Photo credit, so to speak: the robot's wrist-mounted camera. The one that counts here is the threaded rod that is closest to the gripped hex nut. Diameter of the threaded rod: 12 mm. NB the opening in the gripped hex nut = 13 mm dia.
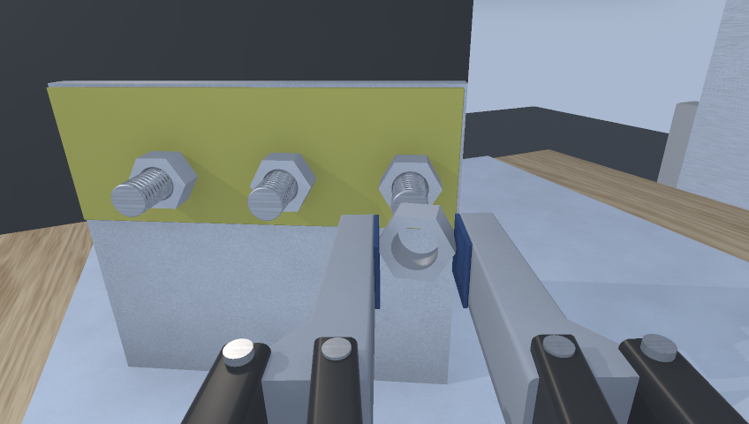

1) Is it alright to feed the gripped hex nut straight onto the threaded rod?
No. Tilt the gripped hex nut's rear end 9.1° right, pivoting on its leading end. Shift the gripped hex nut 3.2 mm left and 4.3 mm towards the camera. Then guide it straight on.

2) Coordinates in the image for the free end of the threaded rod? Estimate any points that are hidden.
(409, 208)

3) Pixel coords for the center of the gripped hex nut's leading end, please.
(419, 233)

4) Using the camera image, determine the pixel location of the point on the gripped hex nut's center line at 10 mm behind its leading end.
(414, 249)

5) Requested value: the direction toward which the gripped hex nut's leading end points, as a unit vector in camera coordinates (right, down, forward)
[0.24, -0.36, 0.90]

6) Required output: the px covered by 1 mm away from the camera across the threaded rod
3.0

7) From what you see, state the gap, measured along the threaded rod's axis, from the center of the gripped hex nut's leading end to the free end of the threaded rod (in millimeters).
9.1

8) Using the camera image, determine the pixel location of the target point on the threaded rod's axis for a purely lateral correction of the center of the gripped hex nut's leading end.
(409, 220)

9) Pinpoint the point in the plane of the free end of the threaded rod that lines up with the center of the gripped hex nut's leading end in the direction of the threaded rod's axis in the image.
(419, 221)
